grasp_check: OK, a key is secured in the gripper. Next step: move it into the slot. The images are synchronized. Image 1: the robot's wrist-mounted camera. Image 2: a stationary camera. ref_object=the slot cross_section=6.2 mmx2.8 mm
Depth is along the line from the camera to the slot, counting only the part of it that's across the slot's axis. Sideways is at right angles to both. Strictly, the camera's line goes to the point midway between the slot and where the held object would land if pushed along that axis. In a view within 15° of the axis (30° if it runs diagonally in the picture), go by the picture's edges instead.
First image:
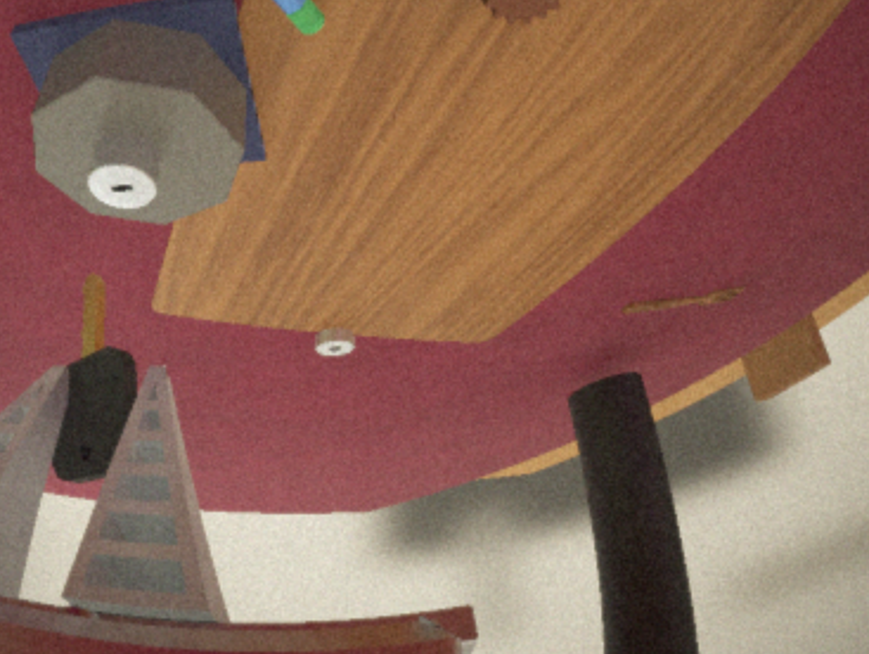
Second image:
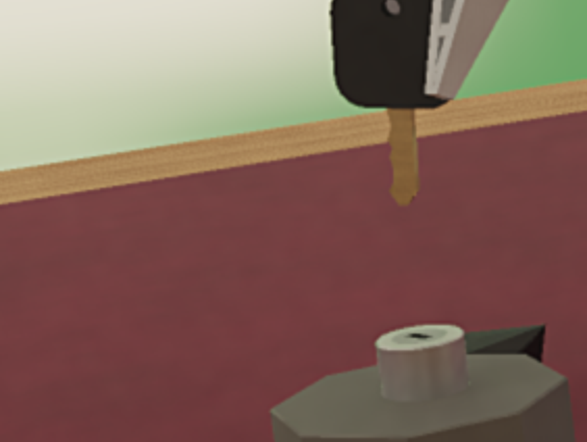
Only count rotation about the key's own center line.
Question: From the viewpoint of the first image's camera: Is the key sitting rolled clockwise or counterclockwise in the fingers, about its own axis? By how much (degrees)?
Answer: Counterclockwise, 31 deg
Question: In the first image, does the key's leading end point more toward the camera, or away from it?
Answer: Away
